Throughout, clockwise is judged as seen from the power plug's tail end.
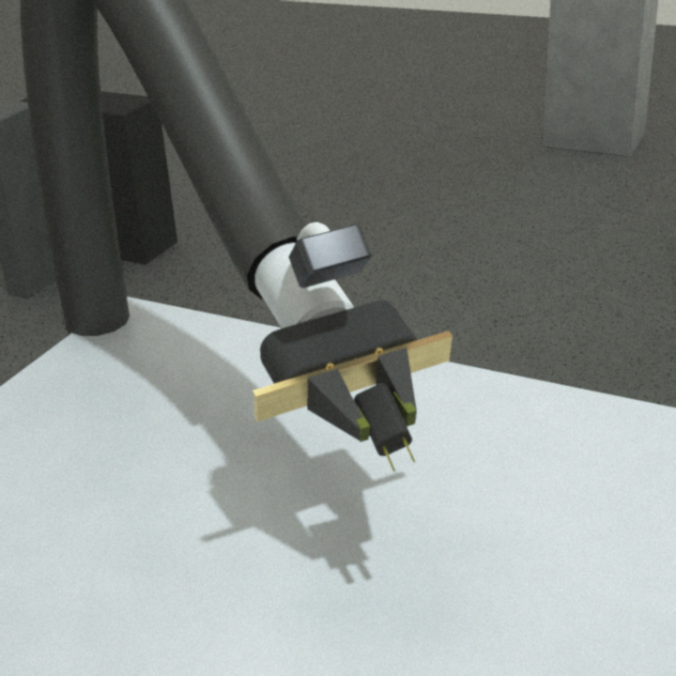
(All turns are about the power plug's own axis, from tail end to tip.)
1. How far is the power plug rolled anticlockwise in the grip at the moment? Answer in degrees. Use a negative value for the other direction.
-20
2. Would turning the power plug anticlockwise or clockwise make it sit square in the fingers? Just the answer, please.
anticlockwise
